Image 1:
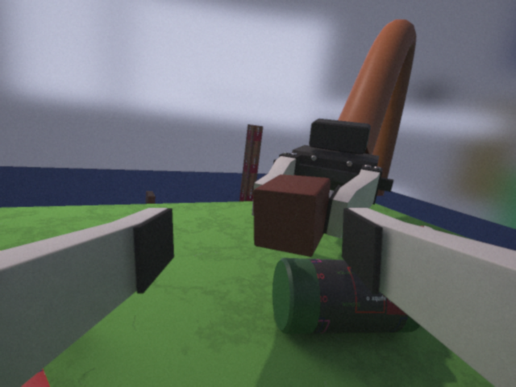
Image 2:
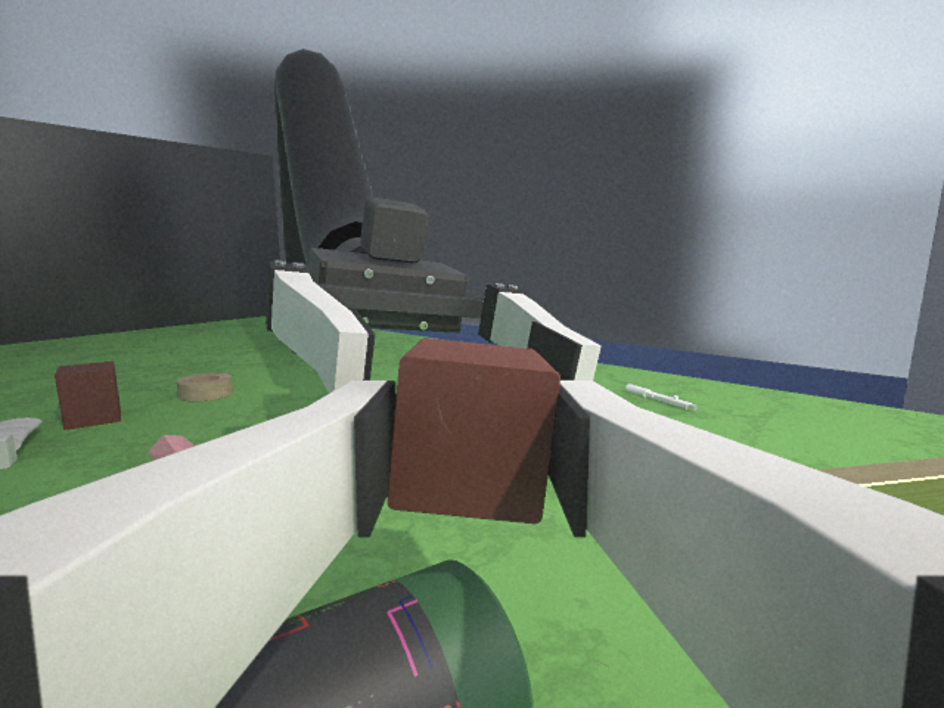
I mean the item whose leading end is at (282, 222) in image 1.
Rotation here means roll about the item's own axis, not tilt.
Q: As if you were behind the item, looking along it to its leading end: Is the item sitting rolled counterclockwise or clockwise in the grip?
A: clockwise
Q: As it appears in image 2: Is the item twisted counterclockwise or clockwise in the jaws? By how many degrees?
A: clockwise, 6°
